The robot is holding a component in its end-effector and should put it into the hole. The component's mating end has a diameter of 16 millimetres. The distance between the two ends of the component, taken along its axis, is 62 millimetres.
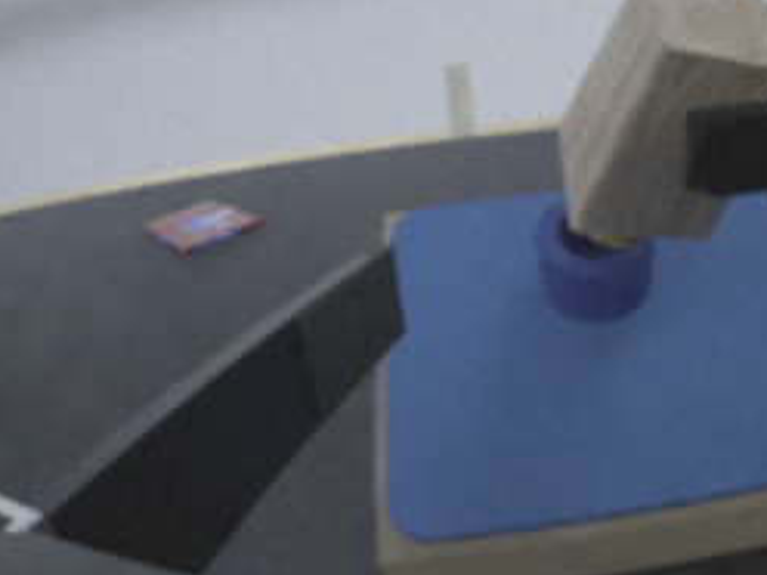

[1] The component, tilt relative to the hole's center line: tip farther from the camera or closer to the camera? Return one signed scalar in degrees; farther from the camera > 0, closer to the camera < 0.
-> 8
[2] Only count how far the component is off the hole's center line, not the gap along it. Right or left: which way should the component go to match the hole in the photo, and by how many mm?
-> Left, 4.2 mm
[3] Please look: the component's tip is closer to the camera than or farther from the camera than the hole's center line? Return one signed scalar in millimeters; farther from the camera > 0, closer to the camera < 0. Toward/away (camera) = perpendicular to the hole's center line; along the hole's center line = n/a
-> 0.3
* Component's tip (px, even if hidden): (611, 222)
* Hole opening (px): (594, 230)
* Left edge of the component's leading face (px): (582, 216)
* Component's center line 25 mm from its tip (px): (646, 151)
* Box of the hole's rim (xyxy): [558, 205, 630, 257]
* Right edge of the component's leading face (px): (641, 227)
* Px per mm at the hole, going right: 4.2
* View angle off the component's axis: 41°
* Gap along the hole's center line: 2.4 mm
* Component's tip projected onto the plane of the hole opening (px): (611, 229)
